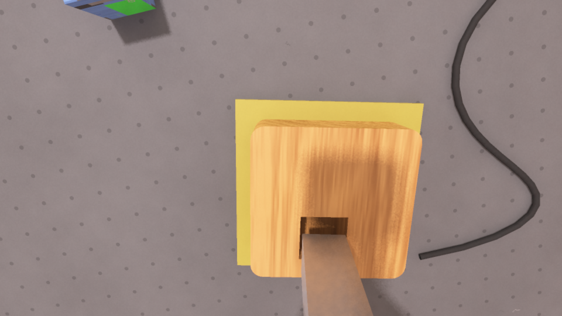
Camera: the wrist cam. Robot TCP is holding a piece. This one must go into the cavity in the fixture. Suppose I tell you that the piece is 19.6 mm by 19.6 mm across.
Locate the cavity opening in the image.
[323, 238]
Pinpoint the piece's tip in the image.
[322, 253]
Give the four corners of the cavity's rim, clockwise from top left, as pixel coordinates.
[300, 216], [348, 217], [344, 259], [298, 259]
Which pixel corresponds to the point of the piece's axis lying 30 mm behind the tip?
[330, 296]
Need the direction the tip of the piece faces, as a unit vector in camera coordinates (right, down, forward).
[0.03, -0.25, 0.97]
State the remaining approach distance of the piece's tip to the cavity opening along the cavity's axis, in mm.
3.9 mm
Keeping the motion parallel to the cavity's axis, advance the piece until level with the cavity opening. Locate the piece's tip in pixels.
[321, 248]
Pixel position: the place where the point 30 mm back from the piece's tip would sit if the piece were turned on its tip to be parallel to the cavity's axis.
[334, 296]
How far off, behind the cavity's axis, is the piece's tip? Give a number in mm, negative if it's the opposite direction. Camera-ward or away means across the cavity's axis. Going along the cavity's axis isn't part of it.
+5.0
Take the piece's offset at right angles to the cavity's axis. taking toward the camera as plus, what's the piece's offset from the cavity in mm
-5.0 mm
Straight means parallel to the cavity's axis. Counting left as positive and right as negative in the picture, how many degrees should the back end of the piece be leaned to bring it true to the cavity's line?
-2°
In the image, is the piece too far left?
Yes
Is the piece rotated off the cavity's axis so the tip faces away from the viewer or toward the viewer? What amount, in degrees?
Away, 1 degree
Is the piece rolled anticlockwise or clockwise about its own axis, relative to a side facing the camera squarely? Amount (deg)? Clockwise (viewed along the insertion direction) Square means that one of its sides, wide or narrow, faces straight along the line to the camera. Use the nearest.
Clockwise, 12 degrees
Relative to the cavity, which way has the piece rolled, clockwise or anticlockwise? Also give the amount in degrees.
Anticlockwise, 1 degree
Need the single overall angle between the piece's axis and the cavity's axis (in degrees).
2 degrees
